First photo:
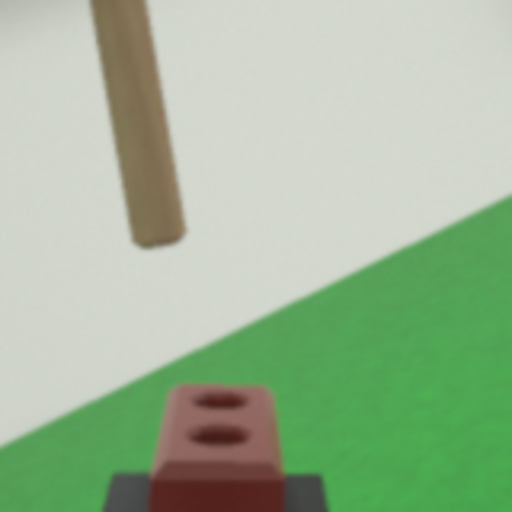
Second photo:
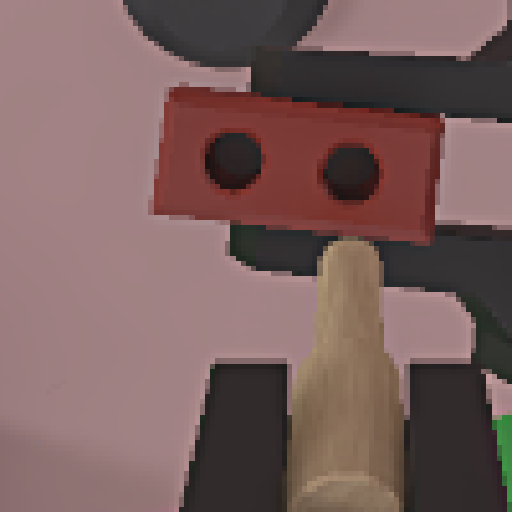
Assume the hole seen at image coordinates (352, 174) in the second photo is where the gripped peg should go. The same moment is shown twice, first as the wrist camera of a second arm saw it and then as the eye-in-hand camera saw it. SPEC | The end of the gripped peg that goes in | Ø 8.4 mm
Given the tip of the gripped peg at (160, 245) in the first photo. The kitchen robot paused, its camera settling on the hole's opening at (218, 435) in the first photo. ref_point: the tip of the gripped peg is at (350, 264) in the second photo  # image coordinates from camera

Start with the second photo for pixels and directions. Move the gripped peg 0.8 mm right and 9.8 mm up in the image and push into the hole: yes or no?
No. Tilt the gripped peg's tail end 12° up in the image, pivoting on its tip. Then make that move, and guide it straight in.
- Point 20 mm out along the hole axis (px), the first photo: (224, 305)
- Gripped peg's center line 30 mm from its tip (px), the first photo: (126, 48)
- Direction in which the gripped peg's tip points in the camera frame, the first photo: [0.16, 0.99, 0.05]
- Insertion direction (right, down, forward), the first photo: [-0.04, 1.00, 0.04]
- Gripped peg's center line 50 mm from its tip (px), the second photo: (347, 420)
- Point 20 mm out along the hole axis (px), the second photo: (354, 185)
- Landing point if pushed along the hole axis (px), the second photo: (346, 240)
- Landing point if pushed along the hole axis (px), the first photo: (153, 434)
